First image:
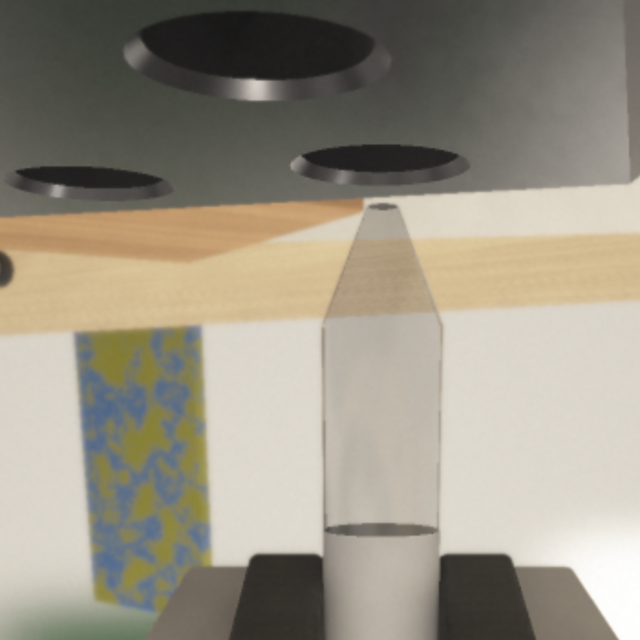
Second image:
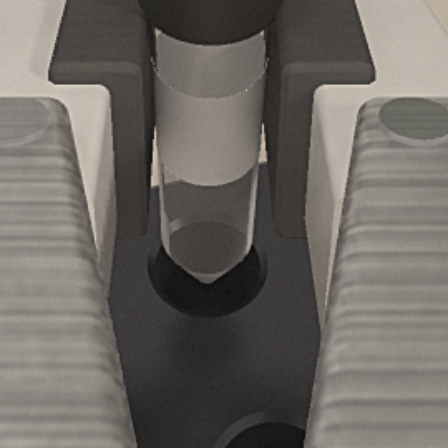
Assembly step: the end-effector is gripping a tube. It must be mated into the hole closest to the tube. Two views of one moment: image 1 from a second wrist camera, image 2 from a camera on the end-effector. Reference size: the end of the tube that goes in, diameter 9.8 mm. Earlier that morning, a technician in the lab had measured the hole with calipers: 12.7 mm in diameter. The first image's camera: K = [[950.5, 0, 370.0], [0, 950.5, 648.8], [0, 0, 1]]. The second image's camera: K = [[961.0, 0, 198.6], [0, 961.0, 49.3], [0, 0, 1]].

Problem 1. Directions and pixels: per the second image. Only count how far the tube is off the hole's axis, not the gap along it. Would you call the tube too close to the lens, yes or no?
Yes
